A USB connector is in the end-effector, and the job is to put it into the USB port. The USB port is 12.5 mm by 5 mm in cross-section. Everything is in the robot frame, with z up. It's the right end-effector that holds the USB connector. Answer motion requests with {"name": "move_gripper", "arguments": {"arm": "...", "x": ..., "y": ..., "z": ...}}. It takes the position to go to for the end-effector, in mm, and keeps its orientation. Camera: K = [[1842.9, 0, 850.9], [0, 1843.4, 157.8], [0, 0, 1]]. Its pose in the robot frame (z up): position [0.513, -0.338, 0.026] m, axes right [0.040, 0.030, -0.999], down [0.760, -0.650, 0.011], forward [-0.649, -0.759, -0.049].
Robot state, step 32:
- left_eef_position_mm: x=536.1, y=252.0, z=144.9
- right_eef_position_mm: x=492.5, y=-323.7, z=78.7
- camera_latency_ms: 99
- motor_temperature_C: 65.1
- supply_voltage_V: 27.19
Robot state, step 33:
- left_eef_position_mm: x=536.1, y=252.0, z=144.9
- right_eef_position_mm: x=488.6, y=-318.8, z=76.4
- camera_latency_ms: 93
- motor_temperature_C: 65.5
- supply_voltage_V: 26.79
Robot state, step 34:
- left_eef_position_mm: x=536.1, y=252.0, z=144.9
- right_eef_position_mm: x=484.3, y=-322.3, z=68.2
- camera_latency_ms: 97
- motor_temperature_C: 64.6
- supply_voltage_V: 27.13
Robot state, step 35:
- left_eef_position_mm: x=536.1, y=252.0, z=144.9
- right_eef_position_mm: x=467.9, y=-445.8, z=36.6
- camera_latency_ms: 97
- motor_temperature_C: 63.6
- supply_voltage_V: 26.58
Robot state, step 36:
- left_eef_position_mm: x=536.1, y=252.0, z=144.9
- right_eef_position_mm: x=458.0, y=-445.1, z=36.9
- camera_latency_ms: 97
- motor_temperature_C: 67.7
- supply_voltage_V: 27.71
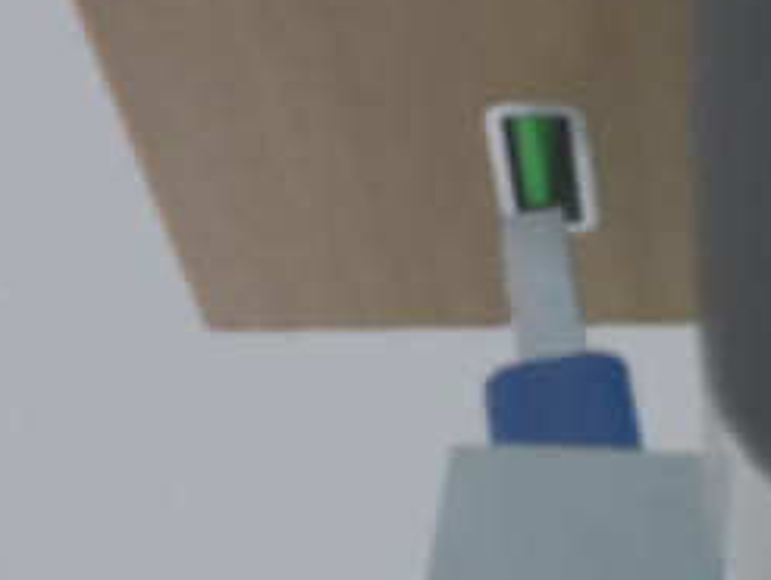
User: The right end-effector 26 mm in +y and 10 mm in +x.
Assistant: {"name": "move_gripper", "arguments": {"arm": "right", "x": 468.0, "y": -419.1, "z": 36.9}}
